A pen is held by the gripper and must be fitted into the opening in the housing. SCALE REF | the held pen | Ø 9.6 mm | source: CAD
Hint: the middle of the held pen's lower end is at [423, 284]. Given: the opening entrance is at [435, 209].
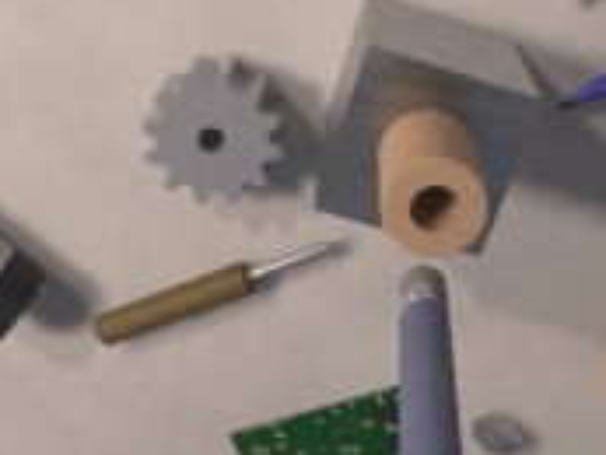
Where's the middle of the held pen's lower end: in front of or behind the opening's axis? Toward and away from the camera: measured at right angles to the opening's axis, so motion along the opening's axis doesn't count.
behind

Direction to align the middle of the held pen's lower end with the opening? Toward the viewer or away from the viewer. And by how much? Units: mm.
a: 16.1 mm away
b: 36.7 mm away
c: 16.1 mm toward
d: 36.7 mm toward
c

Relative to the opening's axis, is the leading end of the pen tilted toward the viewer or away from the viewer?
away

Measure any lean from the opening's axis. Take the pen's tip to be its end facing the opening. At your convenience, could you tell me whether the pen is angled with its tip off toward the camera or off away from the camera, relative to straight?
Away

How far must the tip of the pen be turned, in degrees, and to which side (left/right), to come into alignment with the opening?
2 degrees, left

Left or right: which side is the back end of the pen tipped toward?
Left
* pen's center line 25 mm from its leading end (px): [425, 344]
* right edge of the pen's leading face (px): [441, 281]
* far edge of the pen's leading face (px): [425, 300]
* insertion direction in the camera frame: [-0.04, -0.40, 0.92]
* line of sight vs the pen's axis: 26 deg
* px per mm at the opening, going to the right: 5.0
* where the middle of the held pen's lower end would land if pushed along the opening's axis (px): [423, 283]
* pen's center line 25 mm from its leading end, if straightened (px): [430, 348]
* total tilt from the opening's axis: 3 deg
